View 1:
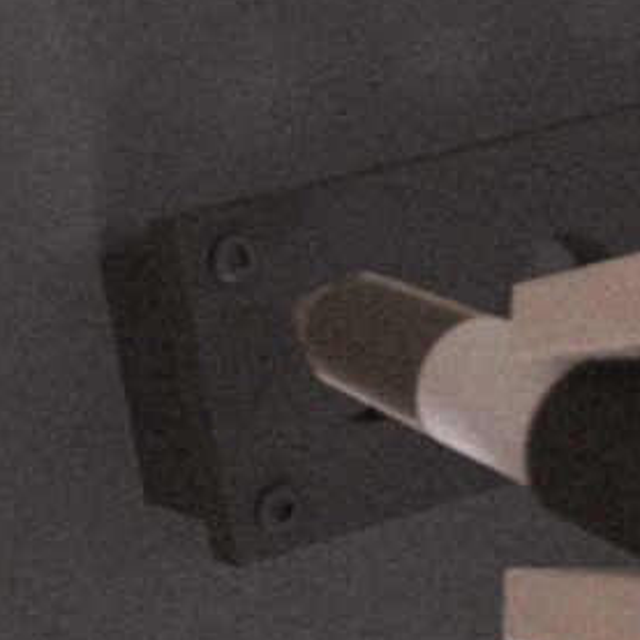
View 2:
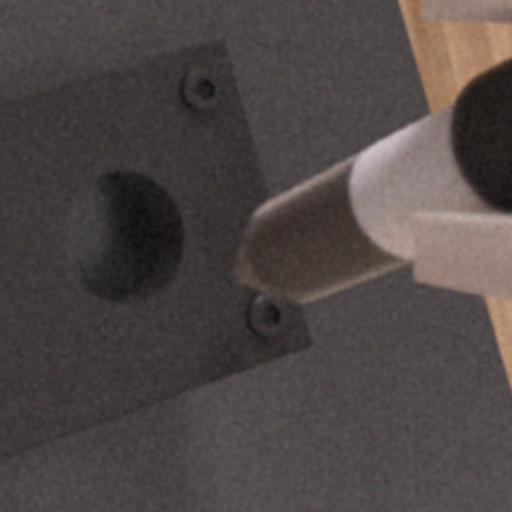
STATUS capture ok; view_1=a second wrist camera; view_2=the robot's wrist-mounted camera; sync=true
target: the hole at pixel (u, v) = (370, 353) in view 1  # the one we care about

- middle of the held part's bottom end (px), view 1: [305, 308]
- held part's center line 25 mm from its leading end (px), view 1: [441, 367]
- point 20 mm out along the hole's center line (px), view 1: [481, 360]
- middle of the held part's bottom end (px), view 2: [245, 272]
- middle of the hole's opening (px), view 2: [124, 237]
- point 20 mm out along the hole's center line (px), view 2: [211, 227]
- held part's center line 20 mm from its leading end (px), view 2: [343, 227]
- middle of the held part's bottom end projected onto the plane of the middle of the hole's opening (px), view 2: [218, 273]
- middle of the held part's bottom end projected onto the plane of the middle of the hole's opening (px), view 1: [276, 308]
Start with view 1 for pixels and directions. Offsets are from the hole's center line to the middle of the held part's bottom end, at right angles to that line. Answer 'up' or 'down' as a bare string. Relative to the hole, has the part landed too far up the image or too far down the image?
up
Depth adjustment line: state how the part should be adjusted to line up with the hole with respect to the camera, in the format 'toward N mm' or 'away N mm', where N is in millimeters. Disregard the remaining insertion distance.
away 12 mm
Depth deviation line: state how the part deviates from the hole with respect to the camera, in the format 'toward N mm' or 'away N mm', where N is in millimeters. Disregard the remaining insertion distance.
toward 12 mm
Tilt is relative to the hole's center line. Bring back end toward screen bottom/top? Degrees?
Toward screen top, 11.8°
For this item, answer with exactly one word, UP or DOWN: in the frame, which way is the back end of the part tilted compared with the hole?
DOWN
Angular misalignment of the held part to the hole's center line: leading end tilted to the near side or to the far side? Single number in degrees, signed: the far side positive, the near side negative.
-0.2
